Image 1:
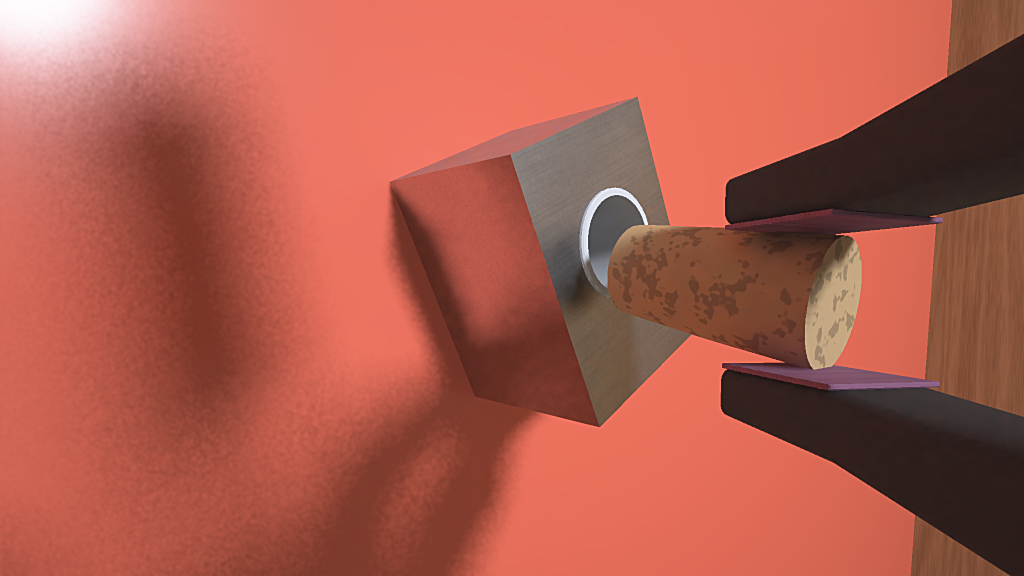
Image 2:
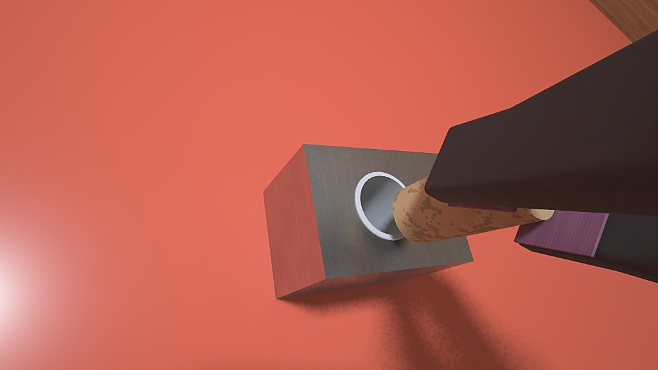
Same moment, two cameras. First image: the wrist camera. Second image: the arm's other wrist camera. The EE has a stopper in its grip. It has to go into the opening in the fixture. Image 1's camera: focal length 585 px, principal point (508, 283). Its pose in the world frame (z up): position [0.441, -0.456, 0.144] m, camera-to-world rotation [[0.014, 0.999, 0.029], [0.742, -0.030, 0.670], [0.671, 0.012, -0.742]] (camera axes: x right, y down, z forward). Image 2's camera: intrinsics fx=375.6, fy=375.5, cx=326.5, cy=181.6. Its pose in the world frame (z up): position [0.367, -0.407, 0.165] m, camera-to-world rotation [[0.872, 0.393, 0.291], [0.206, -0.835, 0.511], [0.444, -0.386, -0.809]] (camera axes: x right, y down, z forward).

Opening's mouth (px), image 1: (619, 243)
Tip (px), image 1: (635, 269)
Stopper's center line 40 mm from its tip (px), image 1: (808, 299)
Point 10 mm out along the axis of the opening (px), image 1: (652, 242)
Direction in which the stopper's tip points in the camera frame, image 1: [-0.66, -0.16, 0.73]
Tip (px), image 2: (413, 215)
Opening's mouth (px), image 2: (387, 204)
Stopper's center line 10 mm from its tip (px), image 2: (434, 208)
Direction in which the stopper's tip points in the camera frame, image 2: [-0.57, 0.32, 0.76]
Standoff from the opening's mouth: 9.0 mm
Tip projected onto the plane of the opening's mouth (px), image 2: (399, 222)
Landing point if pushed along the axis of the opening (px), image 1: (606, 269)

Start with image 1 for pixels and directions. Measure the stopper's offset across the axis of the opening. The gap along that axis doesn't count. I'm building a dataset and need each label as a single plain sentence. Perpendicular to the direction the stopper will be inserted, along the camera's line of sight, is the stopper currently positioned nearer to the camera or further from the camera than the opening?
It is positioned nearer to the camera.

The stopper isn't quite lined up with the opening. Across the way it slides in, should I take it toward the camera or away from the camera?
away

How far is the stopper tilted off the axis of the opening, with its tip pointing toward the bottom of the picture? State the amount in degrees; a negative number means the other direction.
-9

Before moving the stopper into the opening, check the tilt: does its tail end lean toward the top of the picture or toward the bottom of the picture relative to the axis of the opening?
Down

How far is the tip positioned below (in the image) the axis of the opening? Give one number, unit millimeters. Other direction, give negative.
6.5

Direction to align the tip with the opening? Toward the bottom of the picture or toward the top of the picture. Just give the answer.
Up
